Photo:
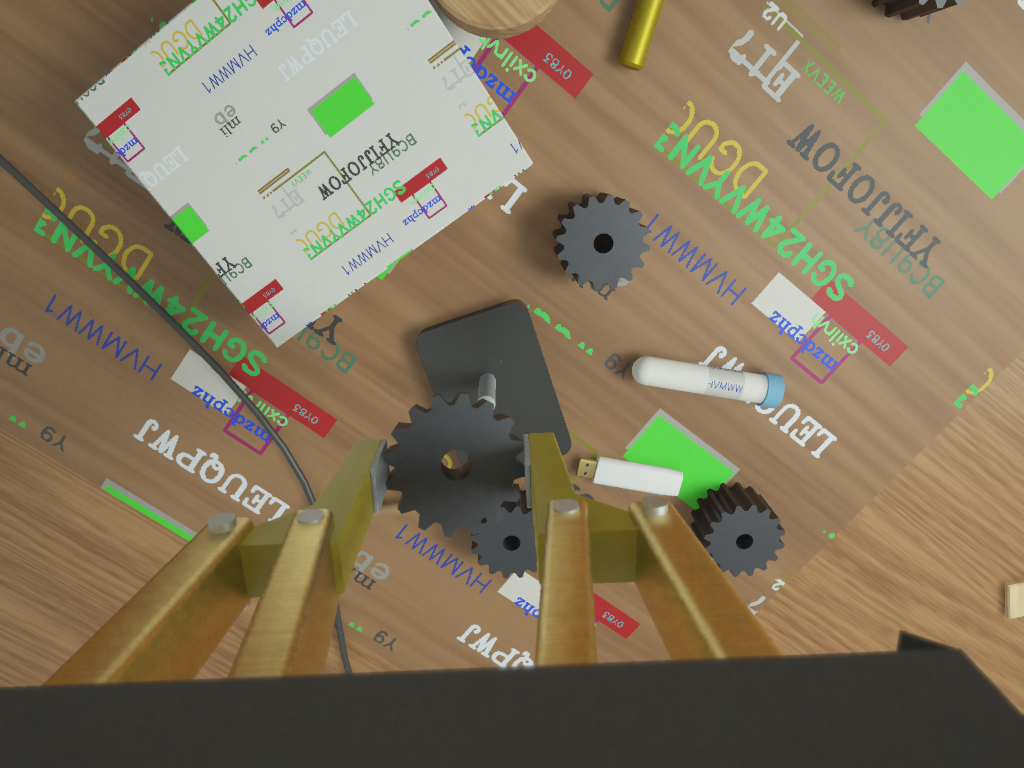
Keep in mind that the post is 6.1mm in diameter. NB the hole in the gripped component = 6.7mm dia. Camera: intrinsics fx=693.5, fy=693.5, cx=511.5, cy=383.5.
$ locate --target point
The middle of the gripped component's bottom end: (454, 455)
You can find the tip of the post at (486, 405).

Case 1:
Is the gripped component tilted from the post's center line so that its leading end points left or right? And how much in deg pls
3° left
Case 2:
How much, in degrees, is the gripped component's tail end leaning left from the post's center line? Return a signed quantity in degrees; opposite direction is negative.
-3
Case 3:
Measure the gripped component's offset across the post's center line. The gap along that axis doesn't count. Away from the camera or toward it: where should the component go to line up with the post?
Away from it
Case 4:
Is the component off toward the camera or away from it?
toward
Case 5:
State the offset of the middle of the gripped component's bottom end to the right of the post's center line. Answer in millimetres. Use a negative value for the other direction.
-7
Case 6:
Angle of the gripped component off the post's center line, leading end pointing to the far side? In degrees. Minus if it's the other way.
18
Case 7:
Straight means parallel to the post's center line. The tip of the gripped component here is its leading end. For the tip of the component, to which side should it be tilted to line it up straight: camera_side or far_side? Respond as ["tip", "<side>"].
["tip", "camera_side"]
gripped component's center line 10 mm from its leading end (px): (455, 460)
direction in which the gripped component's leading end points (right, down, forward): [-0.11, -0.01, 0.99]
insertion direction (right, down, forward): [-0.01, -0.31, 0.95]
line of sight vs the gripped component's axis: 6°
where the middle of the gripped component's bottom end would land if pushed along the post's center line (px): (465, 380)
